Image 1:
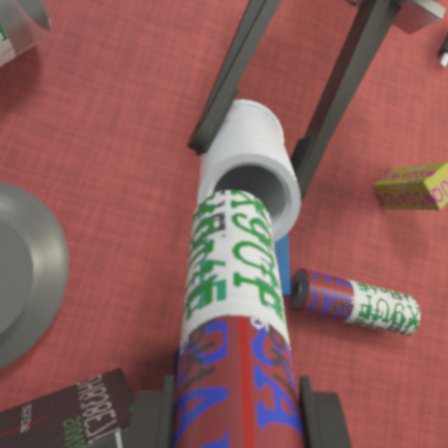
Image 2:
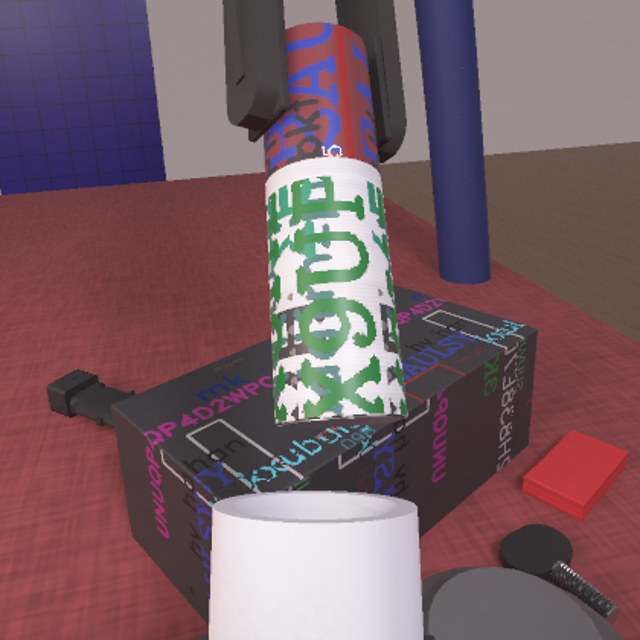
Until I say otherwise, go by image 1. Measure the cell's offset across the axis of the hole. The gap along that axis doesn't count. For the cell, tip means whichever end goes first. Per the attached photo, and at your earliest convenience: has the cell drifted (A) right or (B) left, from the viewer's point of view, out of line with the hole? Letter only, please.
B

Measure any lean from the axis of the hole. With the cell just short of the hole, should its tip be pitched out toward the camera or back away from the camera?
Back away from the camera

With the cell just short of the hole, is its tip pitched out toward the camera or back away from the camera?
Out toward the camera

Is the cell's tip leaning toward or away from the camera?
It's leaning toward the camera.
